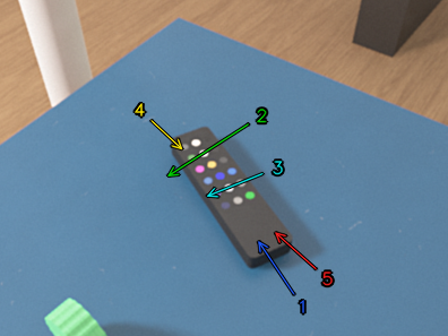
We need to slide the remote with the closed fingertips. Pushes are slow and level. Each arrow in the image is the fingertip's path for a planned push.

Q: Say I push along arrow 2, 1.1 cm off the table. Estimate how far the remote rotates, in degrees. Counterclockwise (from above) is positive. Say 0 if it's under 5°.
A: 40
